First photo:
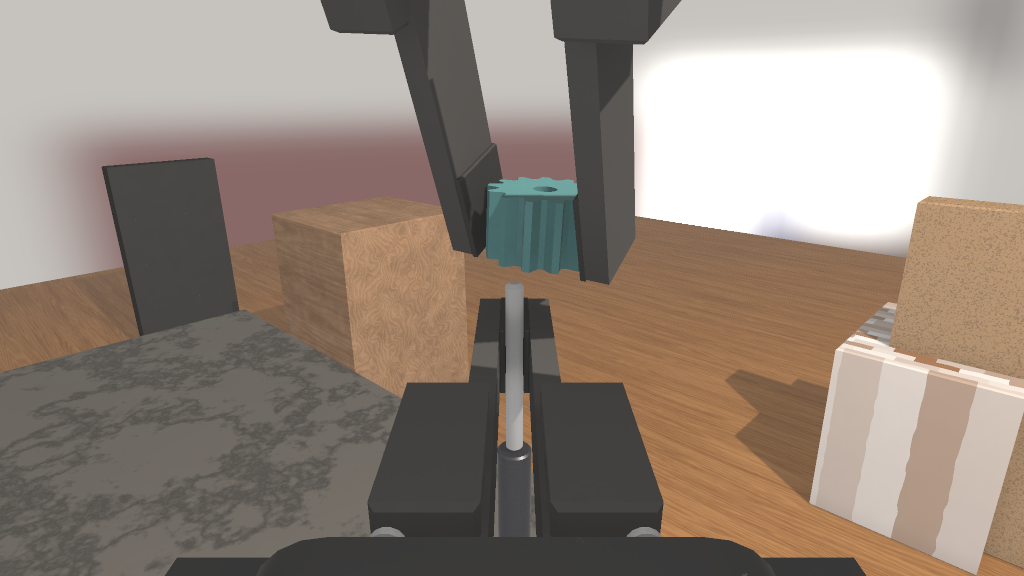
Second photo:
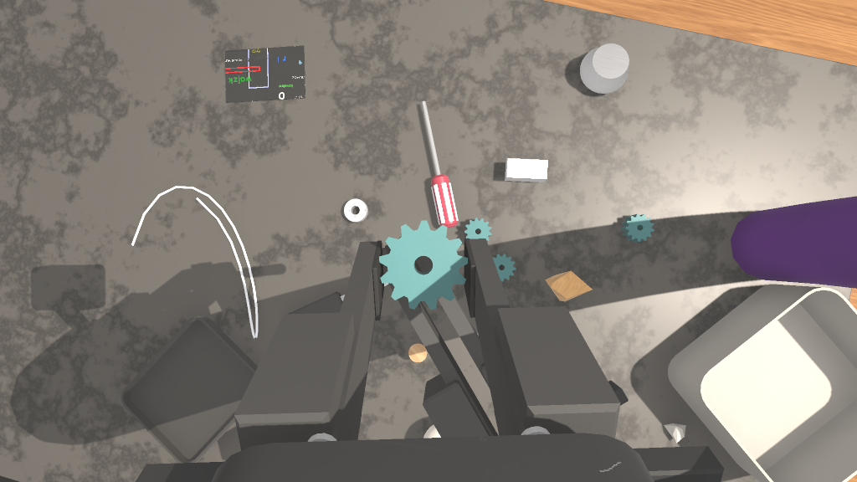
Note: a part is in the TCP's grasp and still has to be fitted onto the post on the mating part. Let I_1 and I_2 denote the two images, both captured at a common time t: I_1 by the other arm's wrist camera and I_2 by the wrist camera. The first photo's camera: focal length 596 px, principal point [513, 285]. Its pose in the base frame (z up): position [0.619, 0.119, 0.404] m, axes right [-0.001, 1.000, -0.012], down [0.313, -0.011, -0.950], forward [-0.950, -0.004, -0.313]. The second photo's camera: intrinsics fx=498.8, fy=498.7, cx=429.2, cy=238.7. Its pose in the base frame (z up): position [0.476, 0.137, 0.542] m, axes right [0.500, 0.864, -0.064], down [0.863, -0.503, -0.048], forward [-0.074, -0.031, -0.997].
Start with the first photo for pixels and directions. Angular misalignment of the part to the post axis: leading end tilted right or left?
left

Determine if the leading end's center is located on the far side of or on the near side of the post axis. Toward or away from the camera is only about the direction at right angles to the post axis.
near side

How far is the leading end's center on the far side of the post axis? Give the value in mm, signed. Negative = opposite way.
-3.9

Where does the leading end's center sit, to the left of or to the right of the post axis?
right

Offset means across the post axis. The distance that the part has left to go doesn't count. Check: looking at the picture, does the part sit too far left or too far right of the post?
Too far right

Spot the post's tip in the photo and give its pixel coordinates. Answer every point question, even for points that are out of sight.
[514, 282]

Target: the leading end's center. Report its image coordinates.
[541, 254]

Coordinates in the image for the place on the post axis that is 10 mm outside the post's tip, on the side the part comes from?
[514, 247]

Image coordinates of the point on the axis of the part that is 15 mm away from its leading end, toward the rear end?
[544, 197]

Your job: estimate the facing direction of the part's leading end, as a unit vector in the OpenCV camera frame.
[-0.04, 0.93, 0.37]

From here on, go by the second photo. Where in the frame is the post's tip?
[403, 262]

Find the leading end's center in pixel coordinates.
[423, 263]

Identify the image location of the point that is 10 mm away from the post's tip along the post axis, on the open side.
[400, 263]

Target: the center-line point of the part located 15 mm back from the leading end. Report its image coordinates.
[423, 265]

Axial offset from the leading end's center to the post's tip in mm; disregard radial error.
9.5 mm

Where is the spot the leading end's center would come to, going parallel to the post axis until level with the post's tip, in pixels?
[424, 262]

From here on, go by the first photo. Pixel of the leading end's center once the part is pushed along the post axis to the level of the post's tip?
[540, 288]
